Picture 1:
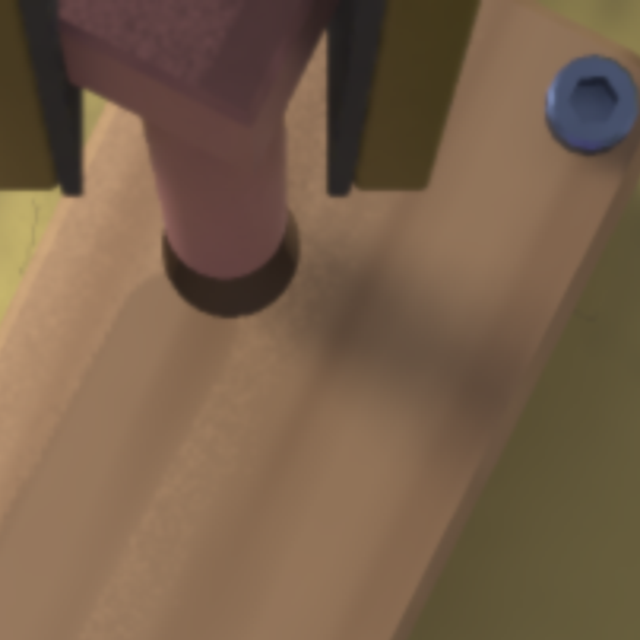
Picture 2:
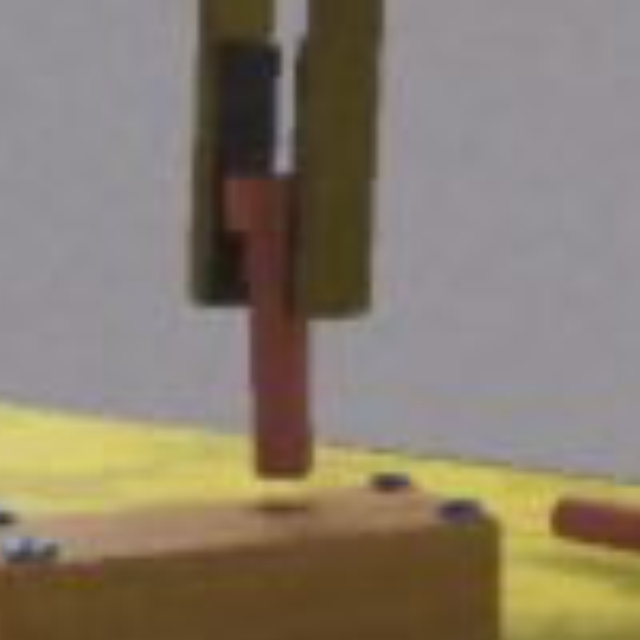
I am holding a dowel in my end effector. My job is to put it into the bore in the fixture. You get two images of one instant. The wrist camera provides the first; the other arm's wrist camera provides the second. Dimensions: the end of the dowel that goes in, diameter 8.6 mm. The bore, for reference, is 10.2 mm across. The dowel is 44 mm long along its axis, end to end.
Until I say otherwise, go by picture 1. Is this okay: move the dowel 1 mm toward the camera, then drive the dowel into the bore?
Yes. It's already straight, so go ahead.
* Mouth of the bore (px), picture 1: (230, 247)
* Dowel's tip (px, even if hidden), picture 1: (225, 219)
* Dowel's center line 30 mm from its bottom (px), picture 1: (207, 59)
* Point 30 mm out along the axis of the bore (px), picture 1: (214, 100)
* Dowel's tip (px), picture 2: (283, 476)
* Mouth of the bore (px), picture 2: (282, 507)
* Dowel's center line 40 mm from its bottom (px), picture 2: (276, 200)
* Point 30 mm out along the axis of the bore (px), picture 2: (276, 301)
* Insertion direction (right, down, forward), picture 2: [0.01, 0.99, 0.12]
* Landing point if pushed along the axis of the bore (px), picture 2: (284, 506)
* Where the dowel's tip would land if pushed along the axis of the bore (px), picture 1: (227, 237)
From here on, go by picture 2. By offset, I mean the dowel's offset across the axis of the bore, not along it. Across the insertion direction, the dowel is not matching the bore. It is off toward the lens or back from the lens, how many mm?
Back from the lens, 1 mm.
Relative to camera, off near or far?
Far
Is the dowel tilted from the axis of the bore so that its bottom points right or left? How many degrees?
0°
